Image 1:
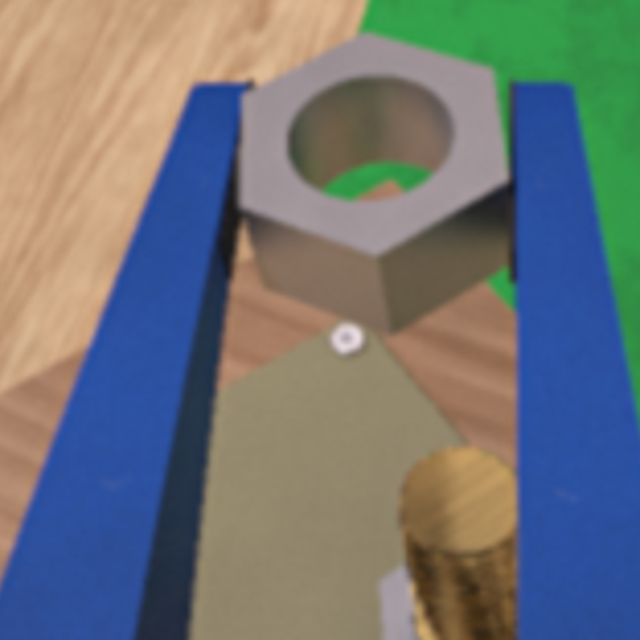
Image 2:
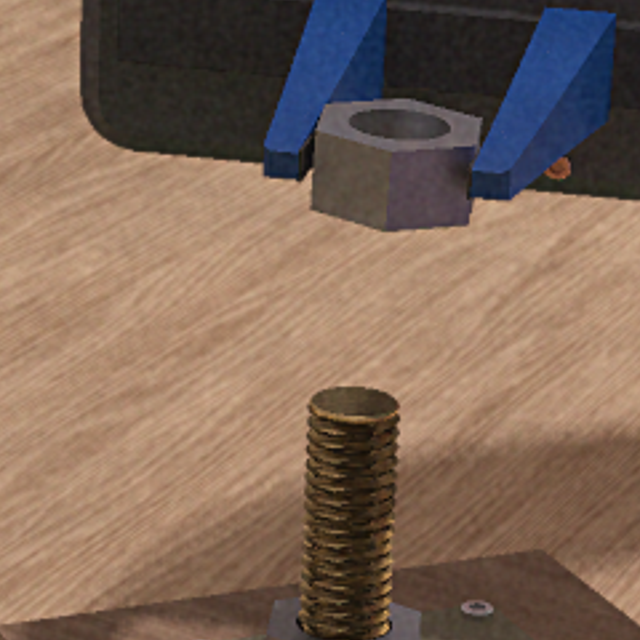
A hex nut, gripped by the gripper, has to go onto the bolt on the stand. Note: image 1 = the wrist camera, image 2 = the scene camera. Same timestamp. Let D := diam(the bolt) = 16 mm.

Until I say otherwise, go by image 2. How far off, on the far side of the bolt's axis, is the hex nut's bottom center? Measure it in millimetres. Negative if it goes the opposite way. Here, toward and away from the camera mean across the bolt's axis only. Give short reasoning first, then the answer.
Image 2: bottom at (392, 204), bolt at (354, 401)
Image 1: bottom at (384, 222), bolt at (461, 499)
Let g be the gap along the axis, d the offset away from image 2's camera, and s the offset to the right in image 2
s ≈ 4.8 mm
In image 2 it looks 32.2 mm out along the axis: 0.94 g + 0.35 d = 32.2
In image 1 it looks 29.4 mm out along the axis: 0.44 g - 0.89 d - 0.1 s = 29.4
Solving: g = 39.5 mm, d = -14.1 mm
Final answer: -14.1
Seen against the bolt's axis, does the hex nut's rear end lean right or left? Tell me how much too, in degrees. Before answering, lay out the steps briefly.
Bottom at (392, 204)
10 mm back along its center line: (397, 145)
If it were straight, that would be at (395, 145)
The difference has a component of 2.0 px right
At about 6.22 px/mm, that's 2.0 / 6.22 = 0.3 mm
Its rear end leans asin(0.3 / 10) = 2° that way, so its bottom points left
Final answer: Right, 2°
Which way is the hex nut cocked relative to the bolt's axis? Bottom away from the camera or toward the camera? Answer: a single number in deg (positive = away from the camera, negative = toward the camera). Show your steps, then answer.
If it were straight, the hex nut would be seen about 73° from end-on
It's seen about 72° from end-on
Its rear end leans 73 - 72 = 1° toward the camera, so its bottom points away from the camera
Final answer: 1
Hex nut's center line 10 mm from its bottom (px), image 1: (374, 159)
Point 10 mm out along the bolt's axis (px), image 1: (459, 462)
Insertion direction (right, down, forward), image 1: [0.00, 0.72, 0.70]
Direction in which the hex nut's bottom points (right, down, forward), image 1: [0.04, 0.73, 0.69]
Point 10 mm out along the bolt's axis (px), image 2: (357, 345)
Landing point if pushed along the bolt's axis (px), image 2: (381, 431)
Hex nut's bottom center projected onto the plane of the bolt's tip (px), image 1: (406, 409)
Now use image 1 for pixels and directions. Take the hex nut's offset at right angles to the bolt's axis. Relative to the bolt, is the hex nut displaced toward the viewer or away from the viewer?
Away from the viewer
